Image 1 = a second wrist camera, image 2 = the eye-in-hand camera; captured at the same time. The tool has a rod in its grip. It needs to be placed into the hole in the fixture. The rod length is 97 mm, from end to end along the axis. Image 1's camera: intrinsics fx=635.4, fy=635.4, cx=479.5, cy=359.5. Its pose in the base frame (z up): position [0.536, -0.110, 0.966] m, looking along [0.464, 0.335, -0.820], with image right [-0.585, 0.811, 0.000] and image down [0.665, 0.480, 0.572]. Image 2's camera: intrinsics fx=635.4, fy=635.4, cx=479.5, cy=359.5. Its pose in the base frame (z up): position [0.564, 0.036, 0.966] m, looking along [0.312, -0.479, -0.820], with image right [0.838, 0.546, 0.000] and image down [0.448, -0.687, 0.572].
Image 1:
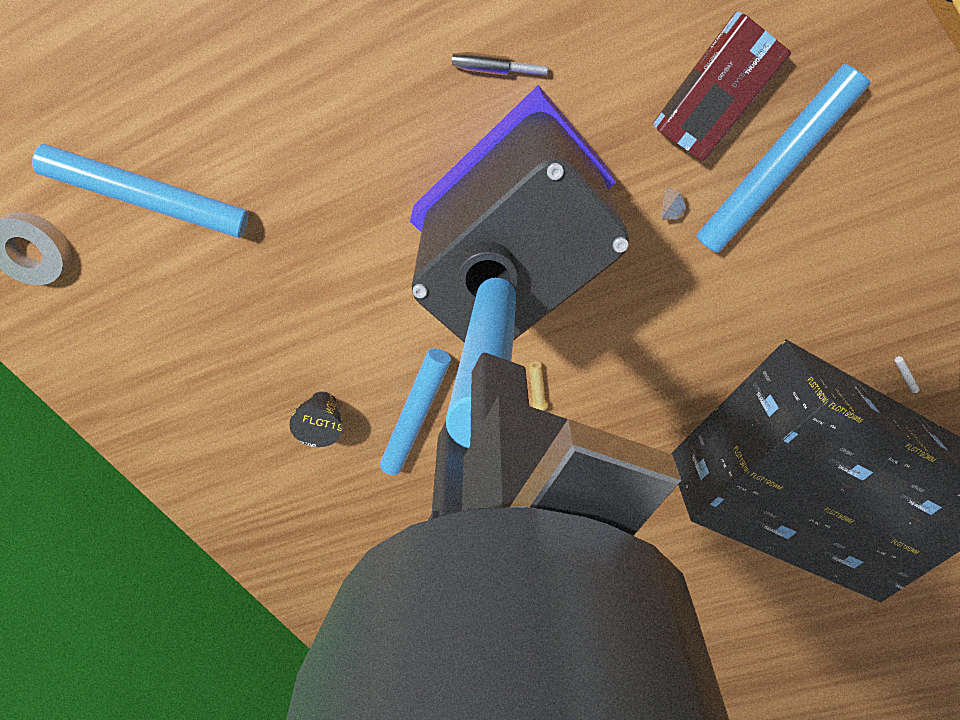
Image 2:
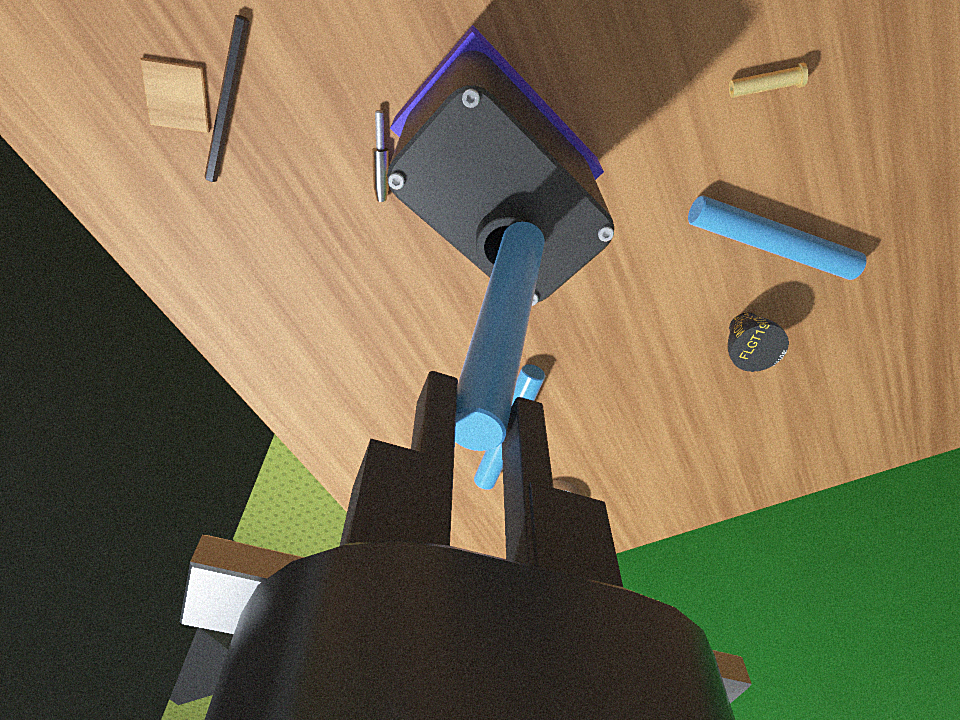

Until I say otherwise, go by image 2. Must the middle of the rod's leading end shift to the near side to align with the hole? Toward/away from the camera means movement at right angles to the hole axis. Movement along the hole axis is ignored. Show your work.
Image 2: leading end at (523, 239), hole at (507, 247)
Image 1: leading end at (496, 296), hole at (487, 280)
Let g be the gap along the axis, d the offset away from image 2's camera, and s the offset to the right in image 2
s ≈ 6.3 mm
In image 2 it looks -2.1 mm out along the axis: 0.42 g + 0.91 d - 0.03 s = -2.1
In image 1 it looks 3.2 mm across the axis (right is positive): -1.0 d + 0.06 s = 3.2
Solving: g = 1.6 mm, d = -2.8 mm
Answer: No
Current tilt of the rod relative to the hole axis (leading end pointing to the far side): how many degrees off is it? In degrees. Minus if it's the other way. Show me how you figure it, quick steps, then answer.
Leading end at (523, 239)
50 mm back along its center line: (503, 320)
If it were straight, that would be at (533, 310)
The difference has a component of 8.5 px to the far side
At about 2.87 px/mm, that's 8.5 / 2.87 = 3.0 mm
Its tail end leans asin(3.0 / 50) = 3° that way, so its leading end points to the near side
Answer: -3
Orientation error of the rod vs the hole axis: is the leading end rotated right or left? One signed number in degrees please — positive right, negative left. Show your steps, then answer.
Leading end at (523, 239)
50 mm back along its center line: (503, 320)
If it were straight, that would be at (533, 310)
The difference has a component of 30.9 px left
At about 3.35 px/mm, that's 30.9 / 3.35 = 9.2 mm
Its tail end leans asin(9.2 / 50) = 11° that way, so its leading end points right
Answer: 11
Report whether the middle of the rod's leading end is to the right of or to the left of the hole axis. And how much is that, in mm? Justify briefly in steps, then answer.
Leading end at (523, 239), hole at (507, 247)
Gap along the axis ≈ 1.5 mm
Pushed straight in, it lands at (523, 238)
Its miss has a component of 17.2 px right
Scale that way ≈ 2.75 px/mm
Offset = 17.2 / 2.75 = 6.3 mm
Answer: 6.3 mm right
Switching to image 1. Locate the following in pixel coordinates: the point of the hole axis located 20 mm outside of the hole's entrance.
(488, 306)
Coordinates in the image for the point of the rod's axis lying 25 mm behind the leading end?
(492, 319)
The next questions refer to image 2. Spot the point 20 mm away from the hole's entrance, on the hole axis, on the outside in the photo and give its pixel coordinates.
(509, 272)
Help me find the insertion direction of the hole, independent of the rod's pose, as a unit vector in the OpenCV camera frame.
[0.00, -0.57, 0.82]
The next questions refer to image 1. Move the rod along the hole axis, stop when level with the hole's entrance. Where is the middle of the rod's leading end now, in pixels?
(496, 294)
